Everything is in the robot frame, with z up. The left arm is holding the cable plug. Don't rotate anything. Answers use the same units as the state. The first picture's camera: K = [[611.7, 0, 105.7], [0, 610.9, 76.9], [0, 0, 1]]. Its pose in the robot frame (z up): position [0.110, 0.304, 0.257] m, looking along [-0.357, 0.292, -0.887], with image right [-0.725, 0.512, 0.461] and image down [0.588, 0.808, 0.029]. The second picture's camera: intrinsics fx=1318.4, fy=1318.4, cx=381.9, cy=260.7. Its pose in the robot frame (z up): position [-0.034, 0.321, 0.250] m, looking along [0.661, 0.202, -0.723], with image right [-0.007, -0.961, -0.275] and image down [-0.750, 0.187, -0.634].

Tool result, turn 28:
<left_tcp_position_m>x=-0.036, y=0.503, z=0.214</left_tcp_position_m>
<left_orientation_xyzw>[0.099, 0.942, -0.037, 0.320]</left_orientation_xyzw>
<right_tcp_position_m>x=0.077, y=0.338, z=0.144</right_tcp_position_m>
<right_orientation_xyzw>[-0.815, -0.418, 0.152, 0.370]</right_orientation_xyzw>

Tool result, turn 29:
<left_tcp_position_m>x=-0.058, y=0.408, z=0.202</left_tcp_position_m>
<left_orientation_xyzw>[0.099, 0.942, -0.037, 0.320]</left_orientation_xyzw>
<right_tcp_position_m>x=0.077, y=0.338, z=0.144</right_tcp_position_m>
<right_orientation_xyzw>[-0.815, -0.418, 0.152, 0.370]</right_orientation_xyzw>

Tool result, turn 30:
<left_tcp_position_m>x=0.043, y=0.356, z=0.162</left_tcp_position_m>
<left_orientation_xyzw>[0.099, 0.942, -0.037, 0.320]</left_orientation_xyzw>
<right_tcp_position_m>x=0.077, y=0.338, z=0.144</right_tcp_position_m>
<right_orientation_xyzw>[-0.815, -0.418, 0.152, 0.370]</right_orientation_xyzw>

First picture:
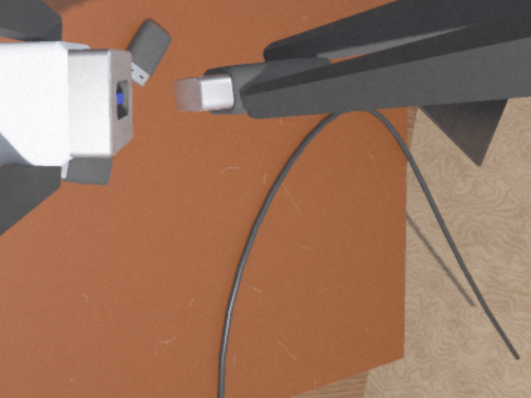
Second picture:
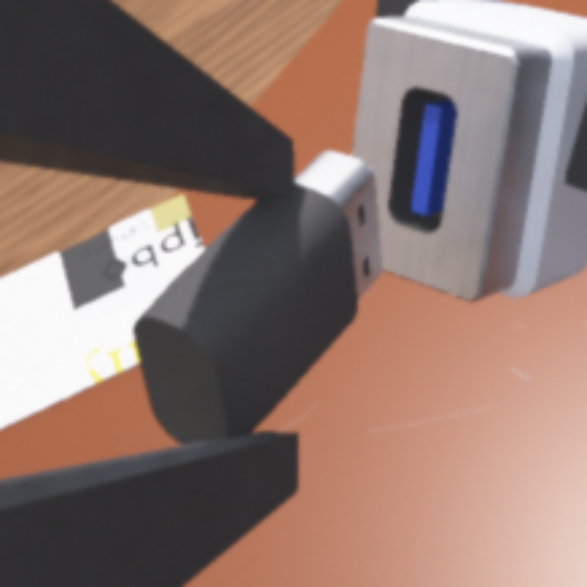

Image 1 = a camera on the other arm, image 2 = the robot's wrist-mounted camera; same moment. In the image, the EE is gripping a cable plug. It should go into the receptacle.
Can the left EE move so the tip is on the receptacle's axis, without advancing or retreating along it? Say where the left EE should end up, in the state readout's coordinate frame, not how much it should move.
x=0.045, y=0.355, z=0.165
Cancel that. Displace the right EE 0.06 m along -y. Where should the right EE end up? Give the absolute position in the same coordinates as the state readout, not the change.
x=0.077, y=0.278, z=0.144
